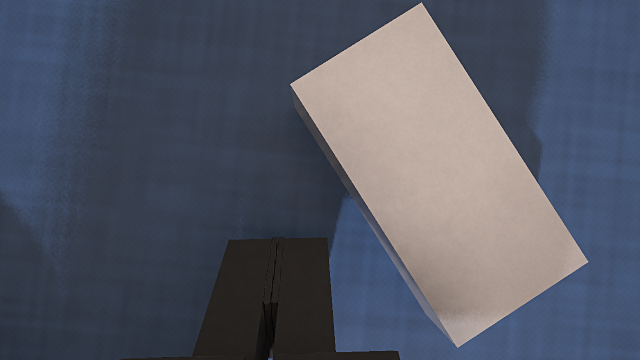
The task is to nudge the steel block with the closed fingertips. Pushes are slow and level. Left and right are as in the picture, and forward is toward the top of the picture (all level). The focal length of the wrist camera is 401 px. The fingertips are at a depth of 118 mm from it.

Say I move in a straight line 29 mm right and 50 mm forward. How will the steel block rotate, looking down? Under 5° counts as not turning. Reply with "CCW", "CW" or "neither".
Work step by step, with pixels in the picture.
The push goes from (280, 262) to (378, 94).
In the picture, it goes mostly up.
The center of mass is at (423, 175).
The push's line passes left of the center of mass.
Pushing up, left of the center of mass, turns it clockwise.
Answer: CW

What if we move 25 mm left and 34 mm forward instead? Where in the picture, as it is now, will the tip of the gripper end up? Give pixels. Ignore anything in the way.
(195, 145)

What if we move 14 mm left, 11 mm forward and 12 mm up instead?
(222, 228)
